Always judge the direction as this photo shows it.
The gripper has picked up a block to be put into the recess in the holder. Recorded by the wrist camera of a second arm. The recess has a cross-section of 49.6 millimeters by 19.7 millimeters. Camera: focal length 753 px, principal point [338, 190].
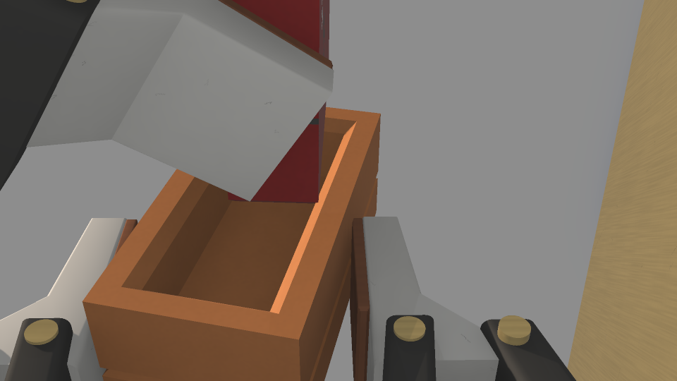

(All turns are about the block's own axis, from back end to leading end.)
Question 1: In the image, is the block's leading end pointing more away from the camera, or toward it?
away
